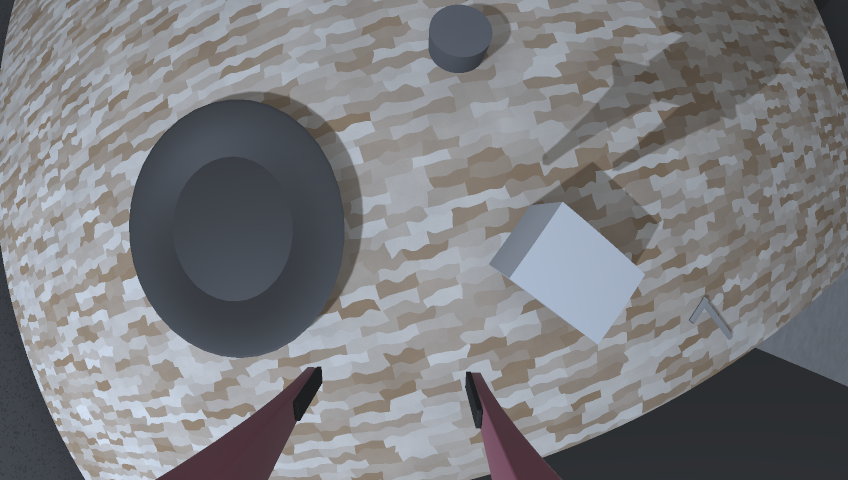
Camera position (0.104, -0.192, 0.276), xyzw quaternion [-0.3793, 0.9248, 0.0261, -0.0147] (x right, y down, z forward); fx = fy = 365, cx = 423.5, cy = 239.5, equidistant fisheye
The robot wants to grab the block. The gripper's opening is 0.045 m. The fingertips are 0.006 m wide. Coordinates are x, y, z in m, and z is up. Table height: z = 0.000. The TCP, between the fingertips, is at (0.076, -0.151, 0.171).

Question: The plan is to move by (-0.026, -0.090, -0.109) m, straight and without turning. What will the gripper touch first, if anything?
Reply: The block

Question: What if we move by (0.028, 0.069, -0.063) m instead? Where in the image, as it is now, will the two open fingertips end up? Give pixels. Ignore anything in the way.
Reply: (236, 365) and (313, 374)

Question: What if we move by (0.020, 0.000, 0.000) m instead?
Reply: (275, 329) and (418, 337)

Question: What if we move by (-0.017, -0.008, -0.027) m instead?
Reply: (386, 361) and (502, 362)
